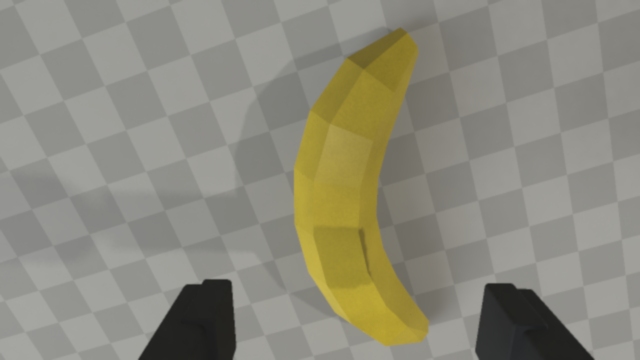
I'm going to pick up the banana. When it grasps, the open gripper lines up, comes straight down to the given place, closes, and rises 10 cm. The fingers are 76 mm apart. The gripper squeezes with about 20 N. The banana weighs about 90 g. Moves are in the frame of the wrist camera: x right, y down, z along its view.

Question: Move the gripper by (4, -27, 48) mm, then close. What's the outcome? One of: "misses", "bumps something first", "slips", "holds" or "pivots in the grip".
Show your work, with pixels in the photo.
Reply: Open fingertips: (268, 214) and (442, 216)
Their height above the table: 12 mm
Way in: clear.
The fingers overlap it by 19 mm from their tips.
Width at the pads: 38 mm
Once gripped, the pads press on it about 5° from head-on.
Weight: about 90 g
Center of mass: (355, 215), 8 mm horizontally from the middle of where it's gripped
The pads can hold that.
Answer: holds

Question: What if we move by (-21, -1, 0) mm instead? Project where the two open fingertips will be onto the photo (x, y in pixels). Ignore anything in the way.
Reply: (168, 310) and (412, 313)
